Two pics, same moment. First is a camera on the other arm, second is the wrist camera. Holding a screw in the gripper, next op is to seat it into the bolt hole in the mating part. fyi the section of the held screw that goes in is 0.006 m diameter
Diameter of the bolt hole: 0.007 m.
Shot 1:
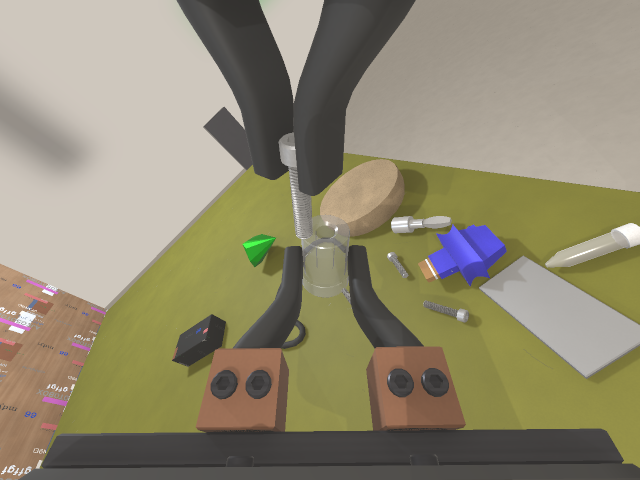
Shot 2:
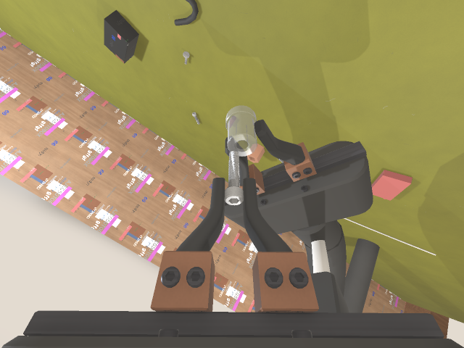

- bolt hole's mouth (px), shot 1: (325, 230)
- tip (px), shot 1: (304, 233)
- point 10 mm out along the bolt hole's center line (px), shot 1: (325, 207)
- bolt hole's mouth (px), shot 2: (242, 146)
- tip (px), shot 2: (233, 154)
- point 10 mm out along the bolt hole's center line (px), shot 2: (242, 158)
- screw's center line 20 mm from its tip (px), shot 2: (233, 180)
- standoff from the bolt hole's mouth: 0.06 cm
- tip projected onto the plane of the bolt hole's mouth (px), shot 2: (233, 153)
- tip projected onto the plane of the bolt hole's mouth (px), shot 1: (304, 234)
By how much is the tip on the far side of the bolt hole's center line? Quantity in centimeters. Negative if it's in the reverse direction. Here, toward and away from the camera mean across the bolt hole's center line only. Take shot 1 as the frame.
-0.20
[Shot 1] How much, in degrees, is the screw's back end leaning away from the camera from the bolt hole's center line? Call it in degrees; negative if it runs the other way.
0
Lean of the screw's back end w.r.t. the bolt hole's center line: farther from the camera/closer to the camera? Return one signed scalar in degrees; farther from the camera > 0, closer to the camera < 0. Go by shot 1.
0
